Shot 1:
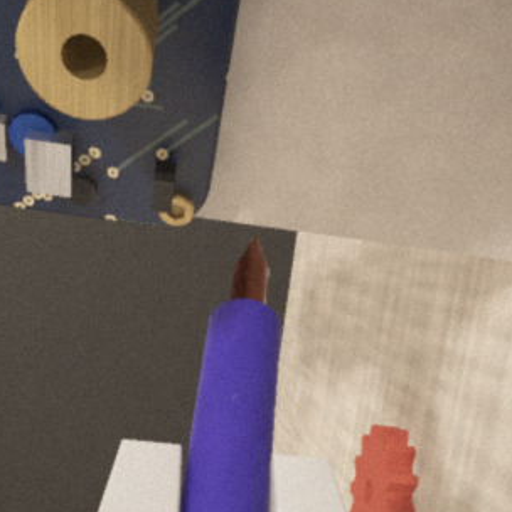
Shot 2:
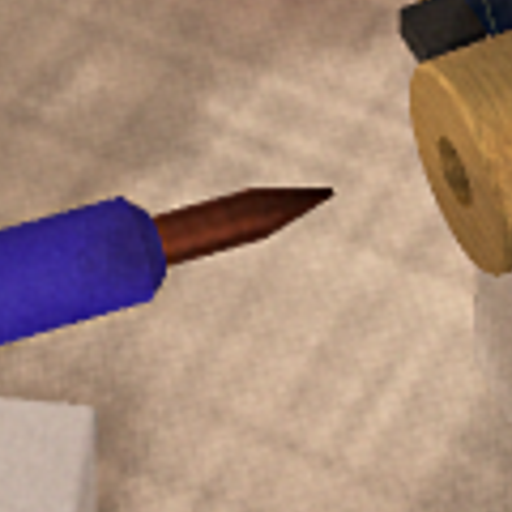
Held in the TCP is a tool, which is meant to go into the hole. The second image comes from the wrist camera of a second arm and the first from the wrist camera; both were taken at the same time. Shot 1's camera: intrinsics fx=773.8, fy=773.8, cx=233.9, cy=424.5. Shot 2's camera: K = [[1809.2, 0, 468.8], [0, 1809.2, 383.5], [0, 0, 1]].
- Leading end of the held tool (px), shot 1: (255,238)
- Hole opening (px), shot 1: (84,57)
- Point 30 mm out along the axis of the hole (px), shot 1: (49,181)
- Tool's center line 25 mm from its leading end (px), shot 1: (242,349)
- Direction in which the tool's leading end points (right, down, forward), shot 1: [0.09, -0.77, 0.63]
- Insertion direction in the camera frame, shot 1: [0.00, -0.76, 0.65]
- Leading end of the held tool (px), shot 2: (333,192)
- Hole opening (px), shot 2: (454,172)
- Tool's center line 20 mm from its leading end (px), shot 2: (139,247)
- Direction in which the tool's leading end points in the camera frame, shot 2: [0.91, -0.30, 0.29]
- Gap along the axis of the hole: 2 mm
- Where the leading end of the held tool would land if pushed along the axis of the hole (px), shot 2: (352,184)
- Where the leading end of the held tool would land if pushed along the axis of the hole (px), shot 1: (255,230)
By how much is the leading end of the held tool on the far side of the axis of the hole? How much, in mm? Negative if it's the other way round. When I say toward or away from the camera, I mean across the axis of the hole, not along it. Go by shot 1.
24
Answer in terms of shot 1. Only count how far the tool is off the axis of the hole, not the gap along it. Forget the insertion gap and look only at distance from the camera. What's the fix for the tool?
Move it toward the camera.
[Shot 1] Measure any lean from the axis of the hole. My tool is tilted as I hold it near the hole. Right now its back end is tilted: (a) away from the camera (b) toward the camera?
a
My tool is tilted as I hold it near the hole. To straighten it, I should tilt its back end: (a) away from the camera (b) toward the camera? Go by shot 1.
b
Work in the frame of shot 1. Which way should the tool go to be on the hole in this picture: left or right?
left
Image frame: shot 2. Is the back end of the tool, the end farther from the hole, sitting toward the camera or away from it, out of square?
Toward the camera
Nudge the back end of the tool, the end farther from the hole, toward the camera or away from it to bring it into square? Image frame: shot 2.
Away from it
